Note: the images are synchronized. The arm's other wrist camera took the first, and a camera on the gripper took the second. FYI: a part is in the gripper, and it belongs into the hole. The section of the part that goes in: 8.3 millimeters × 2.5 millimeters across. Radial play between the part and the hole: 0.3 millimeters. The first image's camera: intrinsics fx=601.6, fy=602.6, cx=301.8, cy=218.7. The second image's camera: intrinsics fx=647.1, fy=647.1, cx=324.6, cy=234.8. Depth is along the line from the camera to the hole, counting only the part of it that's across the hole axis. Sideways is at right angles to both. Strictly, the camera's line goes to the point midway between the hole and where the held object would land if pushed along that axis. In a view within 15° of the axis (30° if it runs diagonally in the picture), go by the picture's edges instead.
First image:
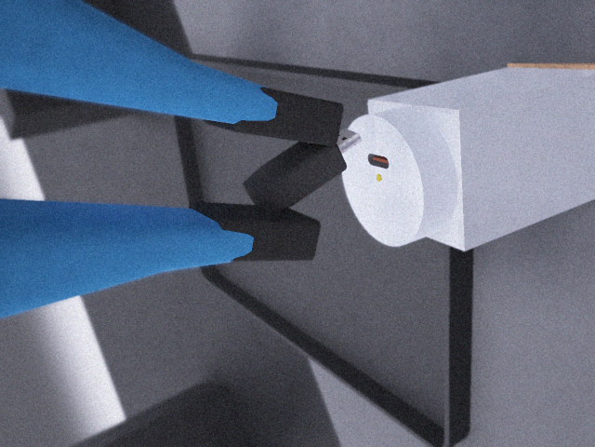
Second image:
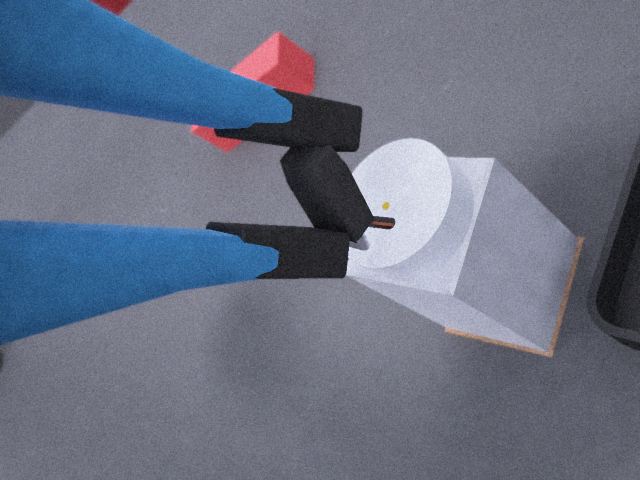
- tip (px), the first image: (353,134)
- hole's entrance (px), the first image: (378,161)
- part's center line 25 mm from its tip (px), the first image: (270,189)
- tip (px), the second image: (356,244)
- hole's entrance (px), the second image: (380,222)
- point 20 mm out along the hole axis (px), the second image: (329,189)
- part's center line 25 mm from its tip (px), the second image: (313,168)
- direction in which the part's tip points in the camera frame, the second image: [0.39, 0.65, 0.65]
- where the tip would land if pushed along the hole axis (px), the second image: (371,254)
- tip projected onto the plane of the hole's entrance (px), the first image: (374,128)
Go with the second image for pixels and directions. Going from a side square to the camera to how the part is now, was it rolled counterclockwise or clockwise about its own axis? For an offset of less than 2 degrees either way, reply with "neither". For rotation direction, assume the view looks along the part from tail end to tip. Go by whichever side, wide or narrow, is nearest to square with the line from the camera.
counterclockwise
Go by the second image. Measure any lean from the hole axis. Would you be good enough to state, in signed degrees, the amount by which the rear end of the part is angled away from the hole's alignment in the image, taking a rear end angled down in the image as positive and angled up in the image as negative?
-22°
